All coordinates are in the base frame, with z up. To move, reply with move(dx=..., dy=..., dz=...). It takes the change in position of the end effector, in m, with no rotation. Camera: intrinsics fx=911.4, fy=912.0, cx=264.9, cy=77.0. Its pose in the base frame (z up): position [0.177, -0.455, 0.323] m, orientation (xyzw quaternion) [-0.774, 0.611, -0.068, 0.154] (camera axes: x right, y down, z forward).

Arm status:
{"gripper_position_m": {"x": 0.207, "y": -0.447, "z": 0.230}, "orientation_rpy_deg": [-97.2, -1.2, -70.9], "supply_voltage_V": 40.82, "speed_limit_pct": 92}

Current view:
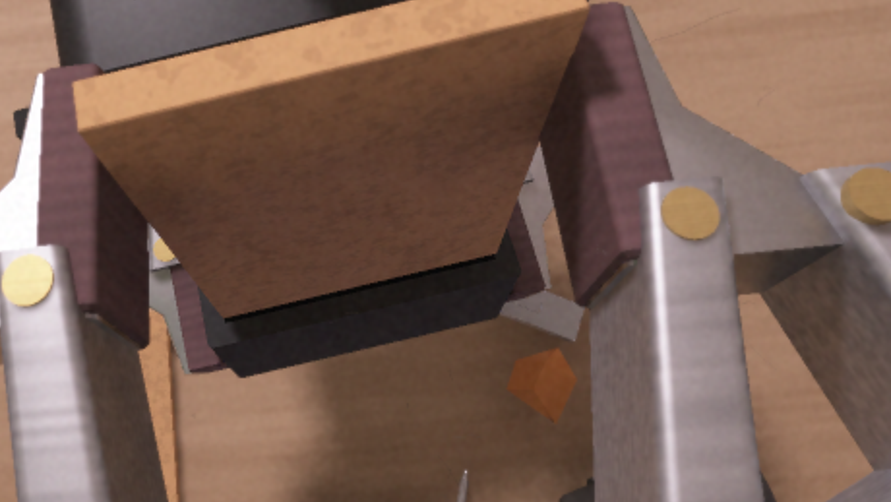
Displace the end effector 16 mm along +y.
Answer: move(dx=0.000, dy=0.016, dz=0.000)
